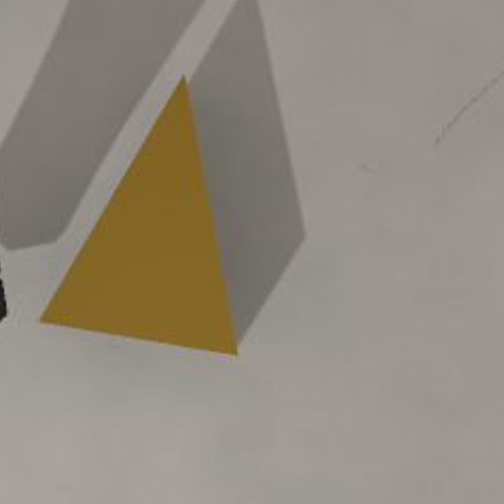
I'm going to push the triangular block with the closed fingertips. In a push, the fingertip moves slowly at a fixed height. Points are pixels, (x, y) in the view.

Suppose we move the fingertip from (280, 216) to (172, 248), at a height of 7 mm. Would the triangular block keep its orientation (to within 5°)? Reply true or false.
true
